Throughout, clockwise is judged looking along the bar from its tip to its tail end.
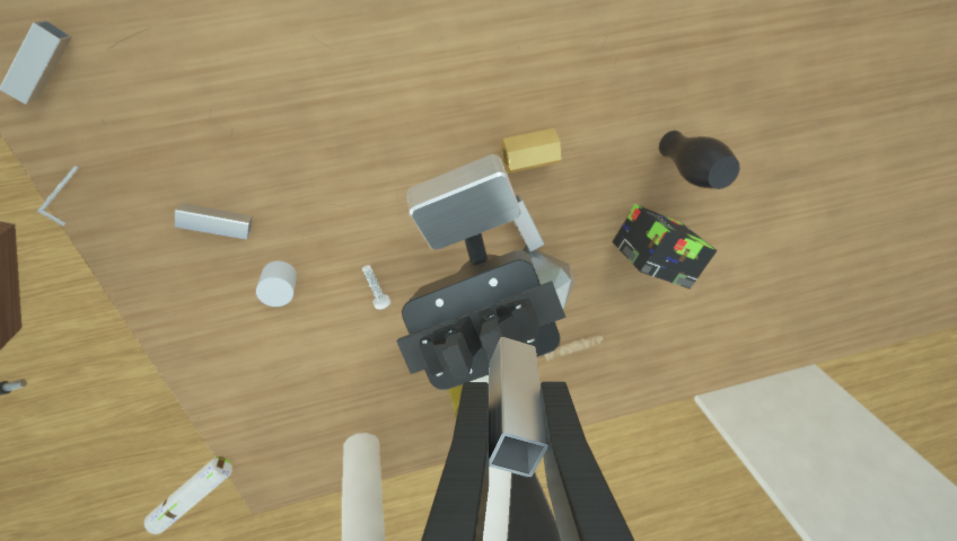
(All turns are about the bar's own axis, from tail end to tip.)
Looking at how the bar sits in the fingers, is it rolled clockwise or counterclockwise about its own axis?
counterclockwise
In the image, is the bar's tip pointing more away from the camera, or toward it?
away
